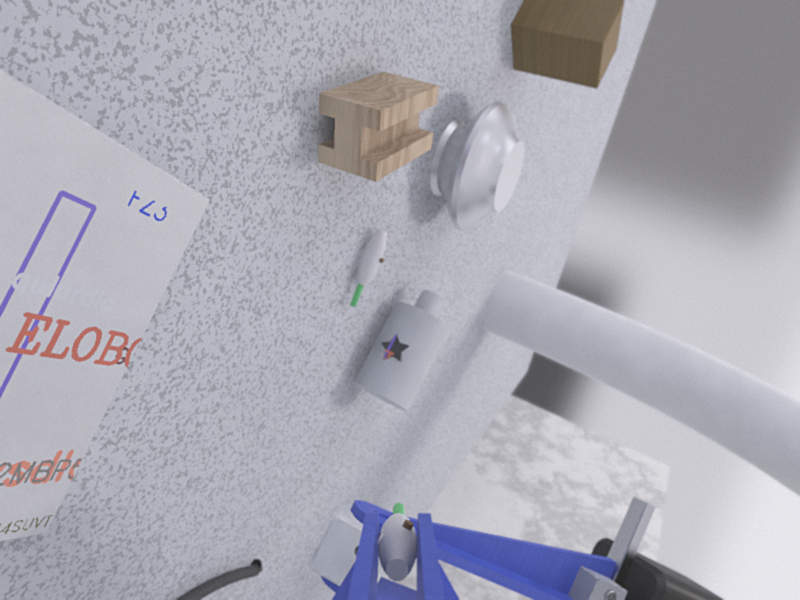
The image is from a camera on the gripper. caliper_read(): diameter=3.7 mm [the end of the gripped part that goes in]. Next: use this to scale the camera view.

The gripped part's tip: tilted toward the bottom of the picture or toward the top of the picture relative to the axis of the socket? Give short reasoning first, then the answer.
Tip at (398, 507)
30 mm back along its center line: (397, 544)
If it were straight, that would be at (396, 527)
The difference has a component of 17.1 px toward the bottom of the picture
At about 3.65 px/mm, that's 17.1 / 3.65 = 4.7 mm
Its rear end leans asin(4.7 / 30) = 9° that way, so its tip points toward the top of the picture
Final answer: up
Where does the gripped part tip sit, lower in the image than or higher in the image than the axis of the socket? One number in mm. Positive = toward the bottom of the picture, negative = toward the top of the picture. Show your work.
Tip at (398, 507), socket at (360, 551)
Gap along the axis ≈ 2.4 mm
Pushed straight in, it lands at (398, 506)
Its miss has a component of 45.7 px toward the top of the picture
Scale that way ≈ 3.06 px/mm
Offset = 45.7 / 3.06 = 14.9 mm
Final answer: -14.9
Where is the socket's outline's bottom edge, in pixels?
(360, 558)
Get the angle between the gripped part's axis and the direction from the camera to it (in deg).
19 degrees
